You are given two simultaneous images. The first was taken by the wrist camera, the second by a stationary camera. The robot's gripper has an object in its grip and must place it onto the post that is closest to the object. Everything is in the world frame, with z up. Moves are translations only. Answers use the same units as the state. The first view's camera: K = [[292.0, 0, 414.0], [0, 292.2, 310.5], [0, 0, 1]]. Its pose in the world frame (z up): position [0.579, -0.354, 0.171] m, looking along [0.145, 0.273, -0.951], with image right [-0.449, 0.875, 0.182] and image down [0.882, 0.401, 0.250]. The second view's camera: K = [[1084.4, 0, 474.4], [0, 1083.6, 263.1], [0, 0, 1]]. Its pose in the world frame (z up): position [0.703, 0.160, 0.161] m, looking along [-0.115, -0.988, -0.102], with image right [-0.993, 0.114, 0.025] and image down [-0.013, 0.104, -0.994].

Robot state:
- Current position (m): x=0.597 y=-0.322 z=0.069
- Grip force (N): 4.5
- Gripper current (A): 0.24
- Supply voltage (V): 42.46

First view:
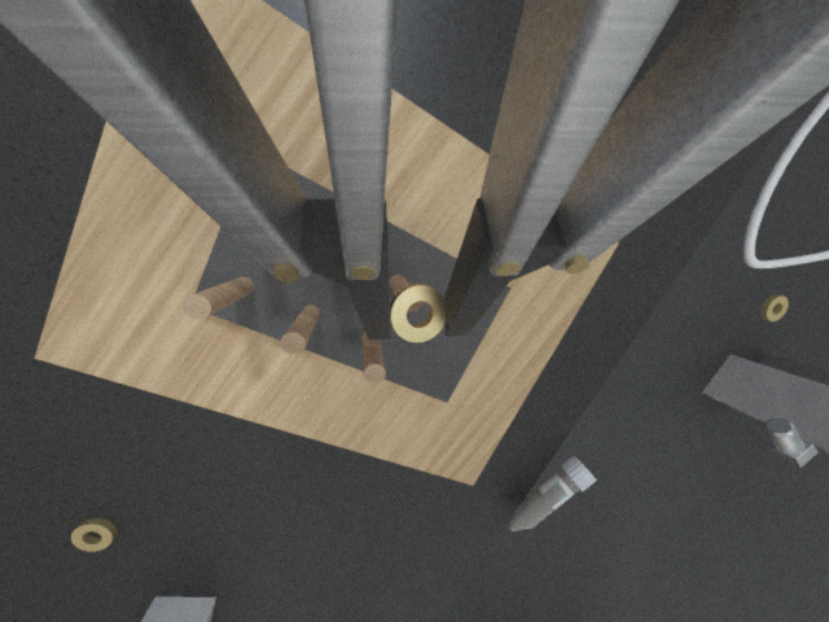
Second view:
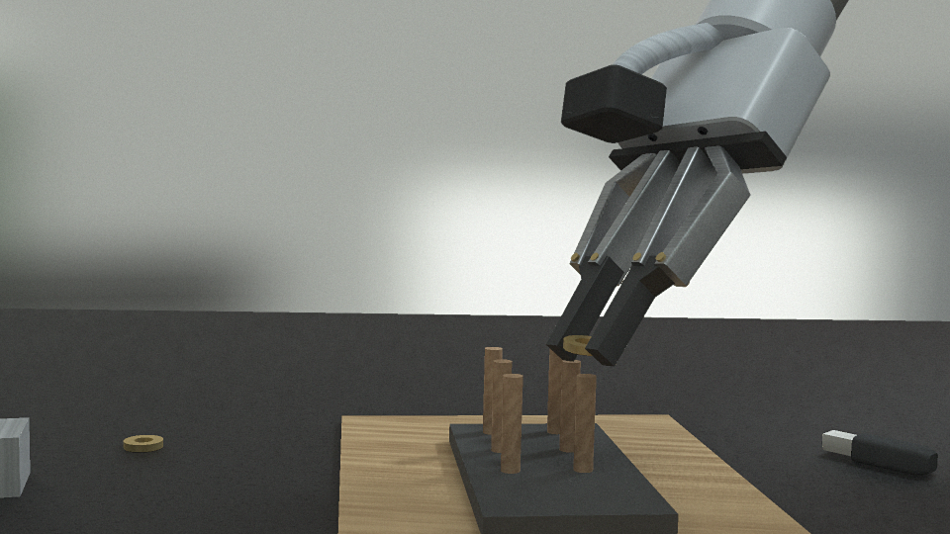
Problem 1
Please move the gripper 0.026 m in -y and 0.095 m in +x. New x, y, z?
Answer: x=0.692 y=-0.348 z=0.069
